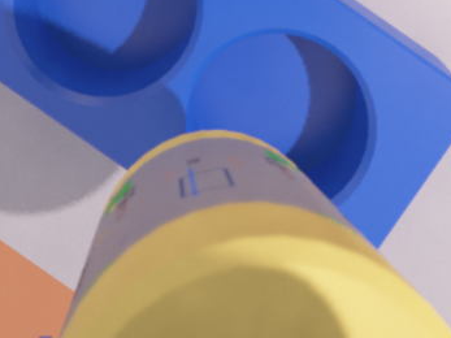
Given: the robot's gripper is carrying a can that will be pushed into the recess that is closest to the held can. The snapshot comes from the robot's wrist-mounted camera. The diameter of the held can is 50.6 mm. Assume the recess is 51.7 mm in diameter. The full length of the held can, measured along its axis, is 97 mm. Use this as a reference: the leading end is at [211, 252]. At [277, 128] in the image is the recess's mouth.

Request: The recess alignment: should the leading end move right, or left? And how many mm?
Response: 16.1 mm right
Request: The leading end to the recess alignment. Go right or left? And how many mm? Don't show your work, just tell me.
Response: 16.1 mm right
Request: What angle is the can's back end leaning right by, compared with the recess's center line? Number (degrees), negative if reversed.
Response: 6
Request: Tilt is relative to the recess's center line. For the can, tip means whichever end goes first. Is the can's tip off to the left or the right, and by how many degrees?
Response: The left, 6°
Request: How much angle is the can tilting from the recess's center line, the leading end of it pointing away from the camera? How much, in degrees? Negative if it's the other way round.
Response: 14
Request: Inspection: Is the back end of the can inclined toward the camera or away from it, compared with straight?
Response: The back end is inclined 14° toward the camera.
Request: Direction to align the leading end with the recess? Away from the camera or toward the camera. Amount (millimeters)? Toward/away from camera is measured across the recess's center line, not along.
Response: 9.1 mm toward
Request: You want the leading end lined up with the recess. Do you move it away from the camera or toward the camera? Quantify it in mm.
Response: 9.1 mm toward
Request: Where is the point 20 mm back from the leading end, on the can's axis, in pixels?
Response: [217, 281]
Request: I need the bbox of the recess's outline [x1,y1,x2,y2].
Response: [184, 35, 369, 220]
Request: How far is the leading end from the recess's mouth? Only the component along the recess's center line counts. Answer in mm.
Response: 48.1 mm
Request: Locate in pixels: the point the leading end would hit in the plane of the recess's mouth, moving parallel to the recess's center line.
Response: [219, 160]
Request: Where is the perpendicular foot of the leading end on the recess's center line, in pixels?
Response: [285, 210]
